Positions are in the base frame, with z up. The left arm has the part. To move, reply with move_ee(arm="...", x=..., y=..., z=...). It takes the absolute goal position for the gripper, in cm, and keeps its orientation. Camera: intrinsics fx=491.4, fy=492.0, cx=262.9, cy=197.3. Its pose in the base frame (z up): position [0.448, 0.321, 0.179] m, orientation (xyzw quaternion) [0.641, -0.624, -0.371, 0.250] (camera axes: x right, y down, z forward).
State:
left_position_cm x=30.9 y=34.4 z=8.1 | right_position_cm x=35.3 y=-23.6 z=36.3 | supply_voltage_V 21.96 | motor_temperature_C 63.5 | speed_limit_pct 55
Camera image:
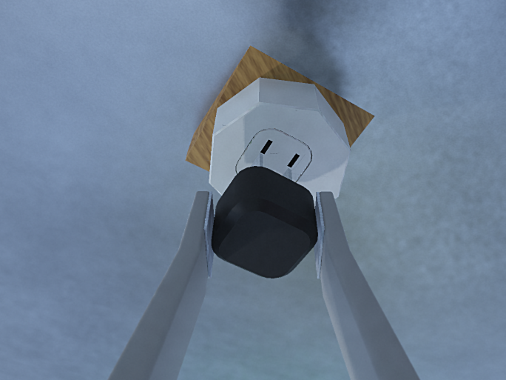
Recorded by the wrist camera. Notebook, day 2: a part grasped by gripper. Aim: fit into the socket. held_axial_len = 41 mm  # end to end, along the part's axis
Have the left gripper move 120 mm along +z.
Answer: move_ee(arm="left", x=30.9, y=34.4, z=20.1)
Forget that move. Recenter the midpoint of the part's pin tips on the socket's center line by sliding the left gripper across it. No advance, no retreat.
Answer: move_ee(arm="left", x=30.9, y=34.0, z=8.0)
